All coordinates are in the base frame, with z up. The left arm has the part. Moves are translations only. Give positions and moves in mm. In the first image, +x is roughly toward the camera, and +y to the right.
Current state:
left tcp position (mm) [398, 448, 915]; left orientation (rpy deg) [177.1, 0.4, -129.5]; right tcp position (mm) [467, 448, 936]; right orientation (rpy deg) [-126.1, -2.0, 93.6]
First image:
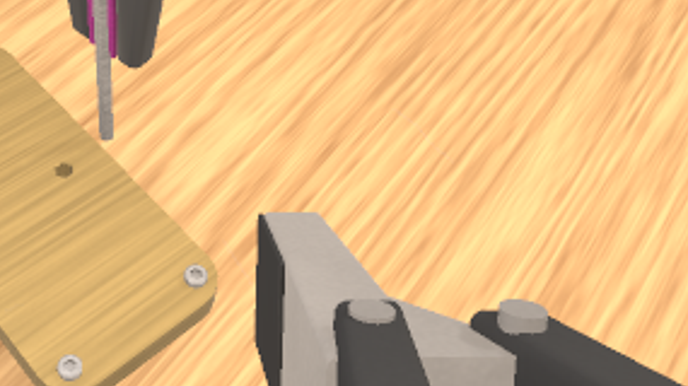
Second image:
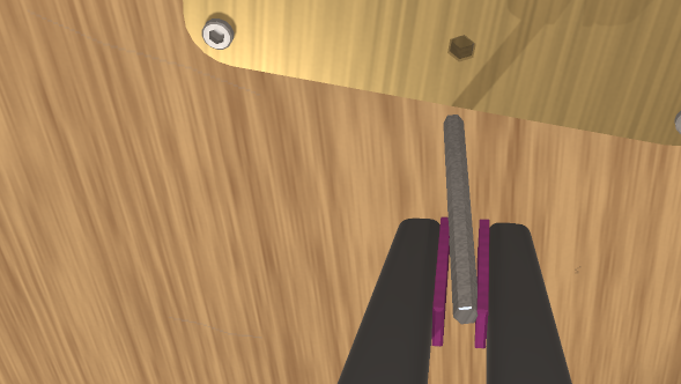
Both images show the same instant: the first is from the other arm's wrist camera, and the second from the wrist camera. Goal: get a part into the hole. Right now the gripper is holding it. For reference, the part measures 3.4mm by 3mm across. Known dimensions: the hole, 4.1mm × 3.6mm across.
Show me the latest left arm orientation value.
[177.1, 0.4, -129.5]
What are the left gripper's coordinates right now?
[398, 448, 915]
